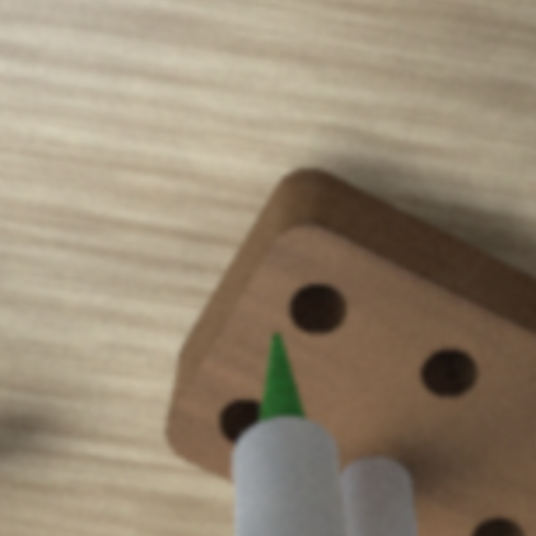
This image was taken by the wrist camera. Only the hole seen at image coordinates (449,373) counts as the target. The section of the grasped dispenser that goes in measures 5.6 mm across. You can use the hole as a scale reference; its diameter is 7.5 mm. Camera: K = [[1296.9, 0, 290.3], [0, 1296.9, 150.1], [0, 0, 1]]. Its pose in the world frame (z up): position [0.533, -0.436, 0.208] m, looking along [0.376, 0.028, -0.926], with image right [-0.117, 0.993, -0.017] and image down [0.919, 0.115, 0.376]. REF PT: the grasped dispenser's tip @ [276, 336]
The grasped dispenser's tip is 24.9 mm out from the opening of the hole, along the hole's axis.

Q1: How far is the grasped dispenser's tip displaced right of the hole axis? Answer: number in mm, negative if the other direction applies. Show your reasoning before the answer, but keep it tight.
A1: Tip at [276, 336], hole at [449, 373]
Gap along the axis ≈ 24.9 mm
Pushed straight in, it lands at [282, 234]
Its miss has a component of 155.9 px left
Scale that way ≈ 7.89 px/mm
Offset = 155.9 / 7.89 = 19.8 mm
=> -19.8

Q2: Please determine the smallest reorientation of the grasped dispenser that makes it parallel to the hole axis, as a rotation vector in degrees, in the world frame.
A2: [5, -8, 0]

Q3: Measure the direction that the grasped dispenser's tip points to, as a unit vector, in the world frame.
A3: [-0.13, -0.09, -0.99]

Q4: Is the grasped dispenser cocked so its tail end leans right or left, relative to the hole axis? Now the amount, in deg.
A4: Right, 3°

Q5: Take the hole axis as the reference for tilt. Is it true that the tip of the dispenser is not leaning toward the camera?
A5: No

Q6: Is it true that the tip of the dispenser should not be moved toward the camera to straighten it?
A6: Yes

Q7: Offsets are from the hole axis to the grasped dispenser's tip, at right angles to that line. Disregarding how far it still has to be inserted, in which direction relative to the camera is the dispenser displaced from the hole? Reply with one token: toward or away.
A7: toward

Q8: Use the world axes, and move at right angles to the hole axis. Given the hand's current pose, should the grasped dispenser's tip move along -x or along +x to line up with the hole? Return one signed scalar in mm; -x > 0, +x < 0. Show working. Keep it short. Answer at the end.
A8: Move right ≈ 19.8 mm, along [-0.21, 0.98, 0.00]
Move farther from the camera ≈ 21.7 mm, along [0.98, 0.21, 0.00]
x: 19.8 × -0.21 + 21.7 × 0.98 = 17.1 mm
=> -17.1

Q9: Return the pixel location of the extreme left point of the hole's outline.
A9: [420, 375]

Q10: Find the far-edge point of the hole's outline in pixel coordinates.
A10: [450, 398]
